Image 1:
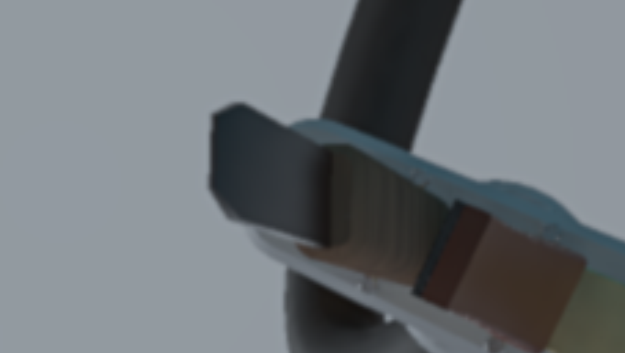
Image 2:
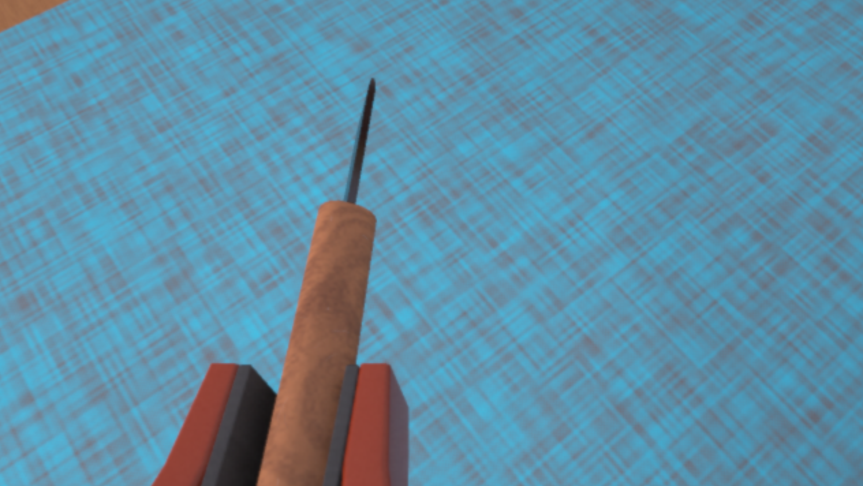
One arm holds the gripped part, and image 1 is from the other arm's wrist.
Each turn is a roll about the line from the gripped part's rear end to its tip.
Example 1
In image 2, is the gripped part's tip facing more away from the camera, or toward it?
away
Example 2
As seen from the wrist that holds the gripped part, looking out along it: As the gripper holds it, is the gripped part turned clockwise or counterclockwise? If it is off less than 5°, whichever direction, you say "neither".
clockwise
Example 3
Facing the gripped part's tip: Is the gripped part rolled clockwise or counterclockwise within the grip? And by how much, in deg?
counterclockwise, 25°
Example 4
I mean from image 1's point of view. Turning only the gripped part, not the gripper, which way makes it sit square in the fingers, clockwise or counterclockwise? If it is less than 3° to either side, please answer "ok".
clockwise
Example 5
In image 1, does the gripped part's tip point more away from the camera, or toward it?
toward
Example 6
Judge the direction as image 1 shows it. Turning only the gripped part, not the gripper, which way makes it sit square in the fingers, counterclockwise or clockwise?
clockwise
